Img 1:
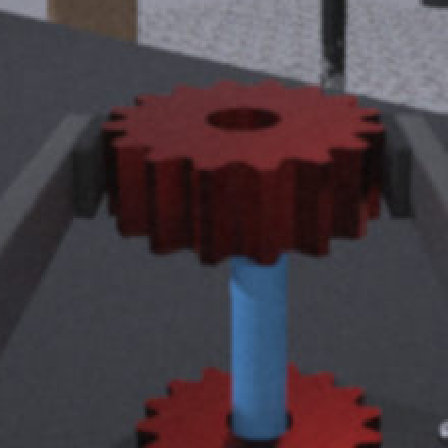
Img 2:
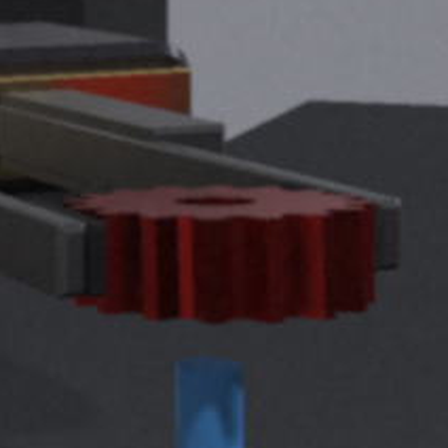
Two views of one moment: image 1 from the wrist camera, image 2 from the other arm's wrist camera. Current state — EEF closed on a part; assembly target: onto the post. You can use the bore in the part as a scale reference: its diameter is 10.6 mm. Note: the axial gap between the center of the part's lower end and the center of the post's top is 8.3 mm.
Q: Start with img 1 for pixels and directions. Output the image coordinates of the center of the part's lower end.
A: [244, 205]
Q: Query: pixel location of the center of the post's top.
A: [259, 254]
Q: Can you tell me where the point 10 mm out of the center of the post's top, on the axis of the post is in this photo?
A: [259, 190]
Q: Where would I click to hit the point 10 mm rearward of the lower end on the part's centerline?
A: [243, 139]
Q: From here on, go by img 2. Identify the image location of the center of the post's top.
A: [209, 364]
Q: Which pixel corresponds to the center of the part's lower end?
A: [217, 299]
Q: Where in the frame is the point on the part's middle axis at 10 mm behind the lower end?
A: [215, 223]
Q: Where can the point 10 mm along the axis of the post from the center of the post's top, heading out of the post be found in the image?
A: [209, 289]
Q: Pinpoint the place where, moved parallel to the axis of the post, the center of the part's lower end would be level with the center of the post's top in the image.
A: [217, 360]
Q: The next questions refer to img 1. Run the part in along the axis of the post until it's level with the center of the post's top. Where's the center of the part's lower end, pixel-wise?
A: [244, 258]
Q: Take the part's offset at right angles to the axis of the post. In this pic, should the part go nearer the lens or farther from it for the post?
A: Farther
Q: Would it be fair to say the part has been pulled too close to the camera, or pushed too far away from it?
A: pulled
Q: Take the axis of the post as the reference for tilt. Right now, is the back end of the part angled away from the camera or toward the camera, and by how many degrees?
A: Toward the camera, 3 degrees
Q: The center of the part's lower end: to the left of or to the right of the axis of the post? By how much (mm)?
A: left, 2.2 mm
